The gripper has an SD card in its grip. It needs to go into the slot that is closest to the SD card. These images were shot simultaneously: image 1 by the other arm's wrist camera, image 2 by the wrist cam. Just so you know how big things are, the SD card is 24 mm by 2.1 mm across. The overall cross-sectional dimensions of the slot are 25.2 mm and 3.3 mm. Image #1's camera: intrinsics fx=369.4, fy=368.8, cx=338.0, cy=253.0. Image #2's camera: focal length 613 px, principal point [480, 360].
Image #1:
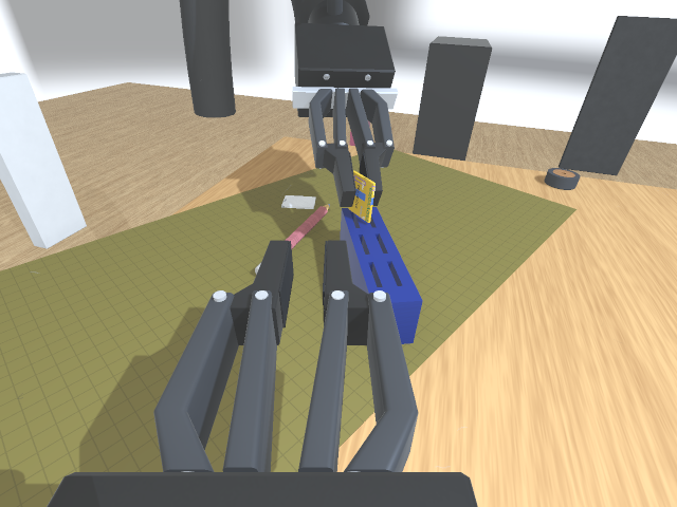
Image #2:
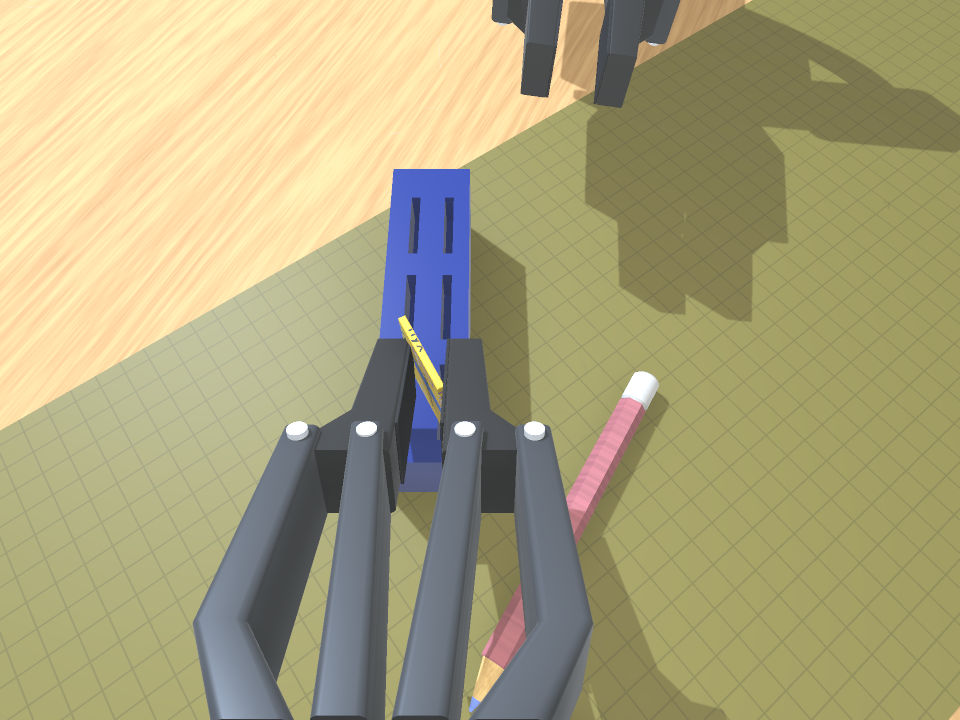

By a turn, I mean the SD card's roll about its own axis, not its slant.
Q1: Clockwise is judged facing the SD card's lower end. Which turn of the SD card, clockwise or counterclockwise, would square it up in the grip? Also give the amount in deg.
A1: 28 degrees counterclockwise
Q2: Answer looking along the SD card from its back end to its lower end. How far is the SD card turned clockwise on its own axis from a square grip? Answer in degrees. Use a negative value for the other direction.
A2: -28
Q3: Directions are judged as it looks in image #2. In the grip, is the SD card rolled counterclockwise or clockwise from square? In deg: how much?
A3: 28 degrees counterclockwise
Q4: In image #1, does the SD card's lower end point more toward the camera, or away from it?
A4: Away
